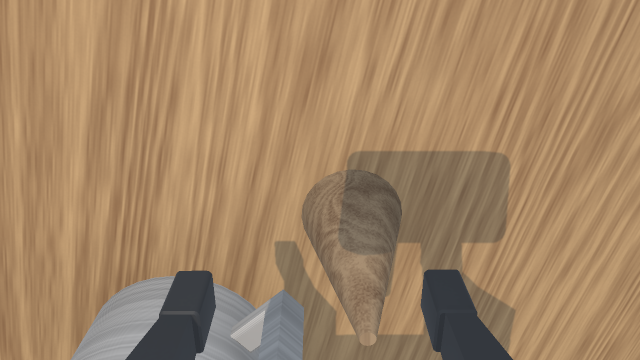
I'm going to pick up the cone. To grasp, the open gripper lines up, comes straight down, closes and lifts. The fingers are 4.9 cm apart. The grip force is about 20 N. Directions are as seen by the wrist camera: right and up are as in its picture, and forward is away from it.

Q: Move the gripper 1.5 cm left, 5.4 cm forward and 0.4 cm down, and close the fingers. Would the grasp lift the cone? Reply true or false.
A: false

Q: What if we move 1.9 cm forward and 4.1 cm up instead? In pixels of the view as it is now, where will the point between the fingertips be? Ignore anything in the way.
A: (318, 123)

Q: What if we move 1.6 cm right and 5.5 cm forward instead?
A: (366, 254)

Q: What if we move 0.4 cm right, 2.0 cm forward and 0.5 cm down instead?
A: (333, 292)

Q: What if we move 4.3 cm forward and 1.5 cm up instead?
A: (318, 213)

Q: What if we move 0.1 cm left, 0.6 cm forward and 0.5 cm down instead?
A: (314, 303)

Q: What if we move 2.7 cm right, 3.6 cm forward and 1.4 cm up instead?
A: (407, 217)

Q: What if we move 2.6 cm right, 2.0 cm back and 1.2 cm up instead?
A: (448, 251)

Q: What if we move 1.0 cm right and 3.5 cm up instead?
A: (362, 139)
